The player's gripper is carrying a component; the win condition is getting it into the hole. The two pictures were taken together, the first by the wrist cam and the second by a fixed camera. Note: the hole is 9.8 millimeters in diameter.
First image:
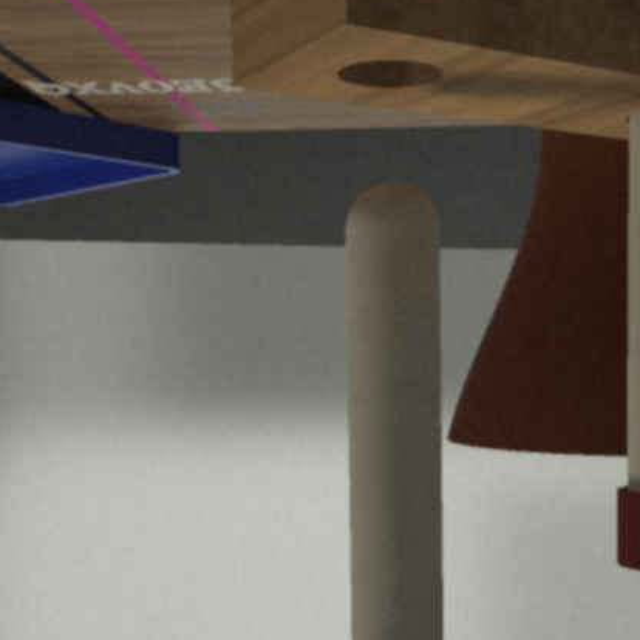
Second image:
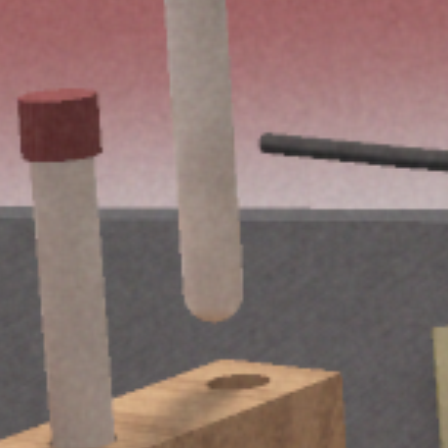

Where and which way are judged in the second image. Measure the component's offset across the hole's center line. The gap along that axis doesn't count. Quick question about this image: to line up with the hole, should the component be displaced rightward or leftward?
It should be displaced rightward.
